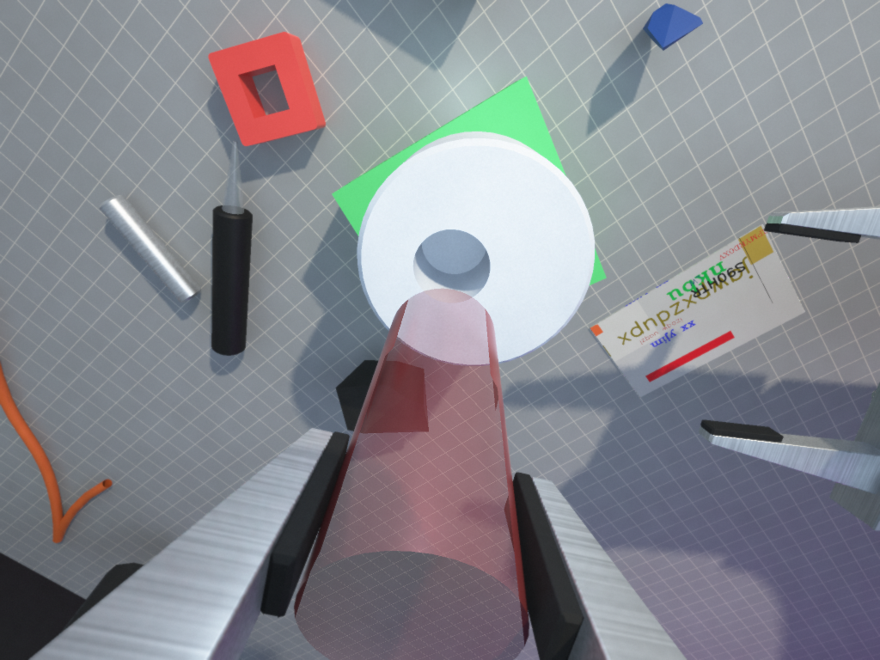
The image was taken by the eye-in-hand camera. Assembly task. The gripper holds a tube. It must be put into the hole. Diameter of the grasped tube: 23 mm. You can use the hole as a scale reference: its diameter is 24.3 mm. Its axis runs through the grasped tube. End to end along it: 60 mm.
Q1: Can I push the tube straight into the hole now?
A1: Yes. It's lined up and straight, so slide it straight in.

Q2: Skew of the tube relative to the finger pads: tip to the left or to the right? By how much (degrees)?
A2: 0°
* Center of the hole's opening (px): (451, 267)
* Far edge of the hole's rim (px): (447, 302)
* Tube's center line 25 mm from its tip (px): (435, 404)
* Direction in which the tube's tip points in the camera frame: [0.06, -0.46, 0.88]
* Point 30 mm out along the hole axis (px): (447, 307)
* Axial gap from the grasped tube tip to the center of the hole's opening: 44 mm
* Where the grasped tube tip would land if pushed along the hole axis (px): (450, 267)
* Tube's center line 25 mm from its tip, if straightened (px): (435, 404)
